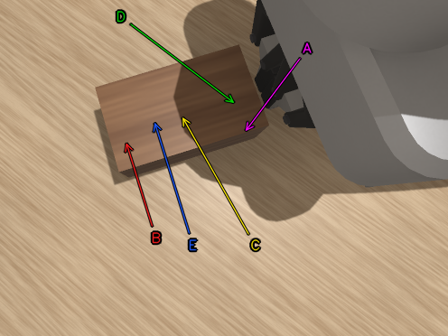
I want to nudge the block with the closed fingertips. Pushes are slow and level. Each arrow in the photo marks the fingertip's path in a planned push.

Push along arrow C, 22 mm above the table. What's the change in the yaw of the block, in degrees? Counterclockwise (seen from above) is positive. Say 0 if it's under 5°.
0
